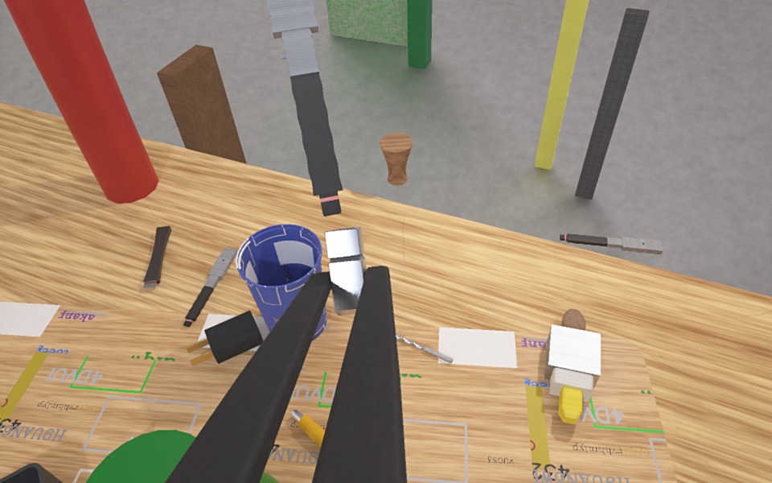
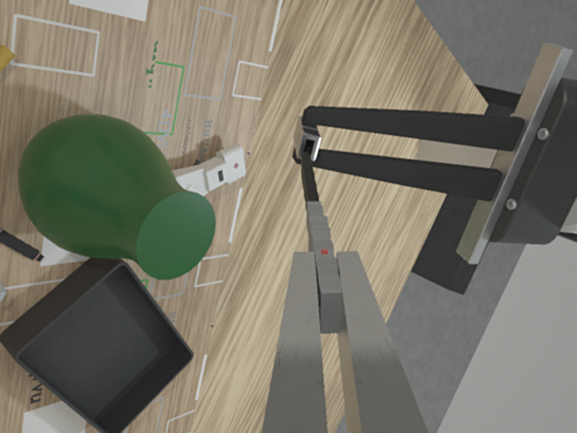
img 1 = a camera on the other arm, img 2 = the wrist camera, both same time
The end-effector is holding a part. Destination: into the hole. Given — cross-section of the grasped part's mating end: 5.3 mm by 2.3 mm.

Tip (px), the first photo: (332,215)
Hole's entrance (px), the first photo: (343,228)
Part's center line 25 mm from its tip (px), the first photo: (314,127)
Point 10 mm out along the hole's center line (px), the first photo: (338,193)
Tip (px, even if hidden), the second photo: (304,158)
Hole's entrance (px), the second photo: (308,147)
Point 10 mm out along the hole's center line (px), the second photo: (311,157)
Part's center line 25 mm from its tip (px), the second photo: (310,190)
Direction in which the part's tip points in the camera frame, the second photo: [-0.04, -0.51, 0.86]
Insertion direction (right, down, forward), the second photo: [-0.05, -0.44, 0.90]
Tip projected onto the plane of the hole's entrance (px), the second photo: (303,154)
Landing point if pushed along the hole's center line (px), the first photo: (334,229)
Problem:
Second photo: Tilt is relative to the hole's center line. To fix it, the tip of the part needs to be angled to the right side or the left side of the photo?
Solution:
It needs to be angled to the left side.
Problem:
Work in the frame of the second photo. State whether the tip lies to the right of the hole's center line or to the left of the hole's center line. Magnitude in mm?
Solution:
Left, 2 mm
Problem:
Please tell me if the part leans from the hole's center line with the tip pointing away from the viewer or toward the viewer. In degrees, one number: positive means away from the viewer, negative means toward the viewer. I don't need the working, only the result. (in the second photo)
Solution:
-4
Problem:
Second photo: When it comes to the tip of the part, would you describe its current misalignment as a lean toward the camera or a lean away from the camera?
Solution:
Toward
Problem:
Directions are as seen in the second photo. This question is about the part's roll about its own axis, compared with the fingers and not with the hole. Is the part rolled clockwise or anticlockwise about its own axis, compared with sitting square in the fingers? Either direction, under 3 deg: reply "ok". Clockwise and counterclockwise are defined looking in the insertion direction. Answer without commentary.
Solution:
ok
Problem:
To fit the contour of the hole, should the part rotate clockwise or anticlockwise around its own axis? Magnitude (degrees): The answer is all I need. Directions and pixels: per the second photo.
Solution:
Clockwise, 14 deg
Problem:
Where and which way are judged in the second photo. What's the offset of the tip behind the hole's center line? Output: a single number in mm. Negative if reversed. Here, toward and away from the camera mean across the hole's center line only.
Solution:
2
